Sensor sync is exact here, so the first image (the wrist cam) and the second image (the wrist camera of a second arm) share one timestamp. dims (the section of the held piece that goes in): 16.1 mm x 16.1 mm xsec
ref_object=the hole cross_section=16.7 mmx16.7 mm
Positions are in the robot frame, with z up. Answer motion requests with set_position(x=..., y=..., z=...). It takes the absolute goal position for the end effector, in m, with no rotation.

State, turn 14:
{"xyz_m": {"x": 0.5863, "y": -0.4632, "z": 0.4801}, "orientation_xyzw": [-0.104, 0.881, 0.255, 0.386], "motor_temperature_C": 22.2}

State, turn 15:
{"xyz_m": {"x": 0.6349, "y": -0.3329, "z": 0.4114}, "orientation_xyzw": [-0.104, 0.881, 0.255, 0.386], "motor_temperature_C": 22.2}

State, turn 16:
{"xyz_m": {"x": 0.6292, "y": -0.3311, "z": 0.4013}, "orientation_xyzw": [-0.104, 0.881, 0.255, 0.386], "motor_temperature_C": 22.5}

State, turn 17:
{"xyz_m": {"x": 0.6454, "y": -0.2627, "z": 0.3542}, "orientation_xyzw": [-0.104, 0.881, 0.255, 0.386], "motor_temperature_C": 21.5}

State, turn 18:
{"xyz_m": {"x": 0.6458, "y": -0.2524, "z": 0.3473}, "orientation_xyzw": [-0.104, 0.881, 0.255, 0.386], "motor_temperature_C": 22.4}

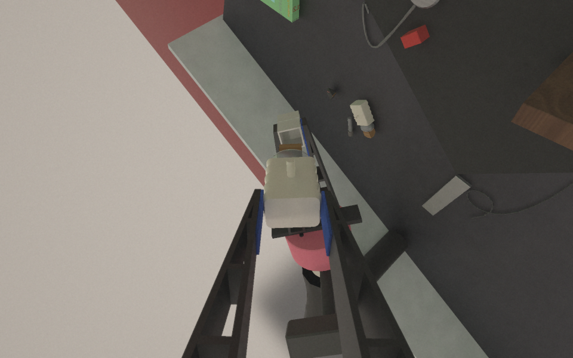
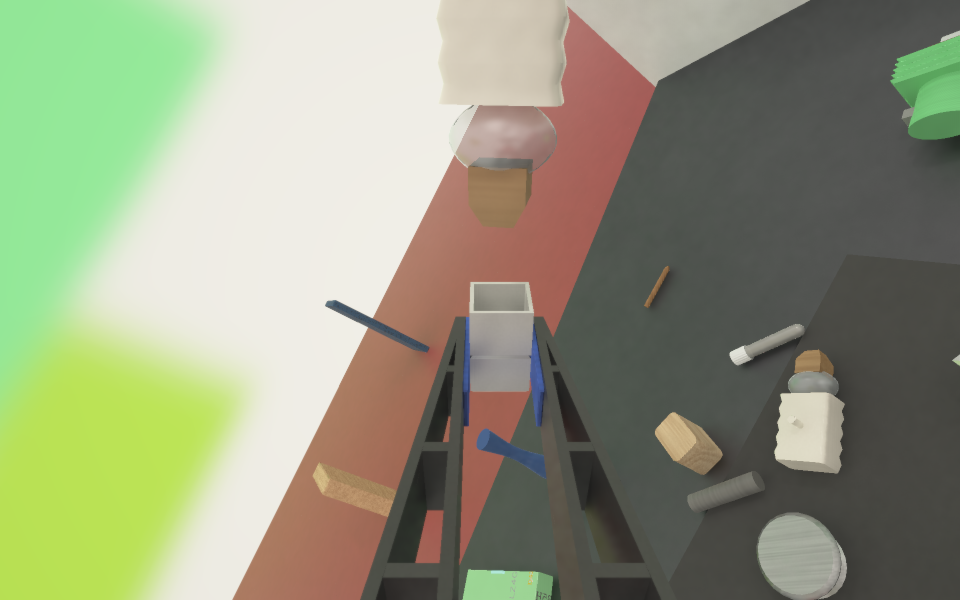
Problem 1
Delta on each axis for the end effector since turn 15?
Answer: {"x": 0.0109, "y": 0.0805, "z": -0.0641}
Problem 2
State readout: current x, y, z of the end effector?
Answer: {"x": 0.6458, "y": -0.2524, "z": 0.3473}
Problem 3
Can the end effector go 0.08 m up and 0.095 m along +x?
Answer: set_position(x=0.7408, y=-0.2524, z=0.4273)
